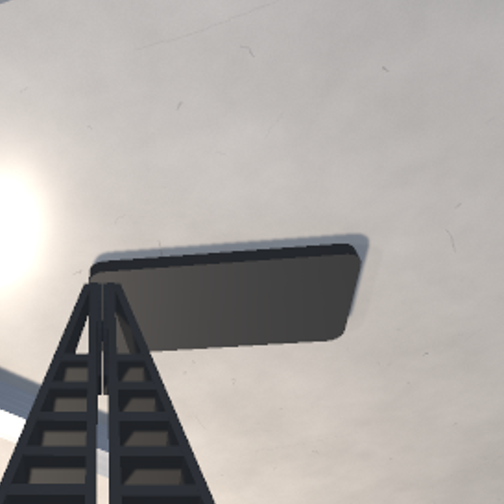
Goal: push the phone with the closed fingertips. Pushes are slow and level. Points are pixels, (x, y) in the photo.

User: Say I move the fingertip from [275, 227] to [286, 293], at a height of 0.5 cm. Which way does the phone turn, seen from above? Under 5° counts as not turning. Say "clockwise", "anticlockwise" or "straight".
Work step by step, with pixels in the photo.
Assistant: In the photo, it goes mostly down.
The center of mass is at [219, 302].
The push's line passes right of the center of mass.
Pushing down, right of the center of mass, turns it clockwise.
Answer: clockwise
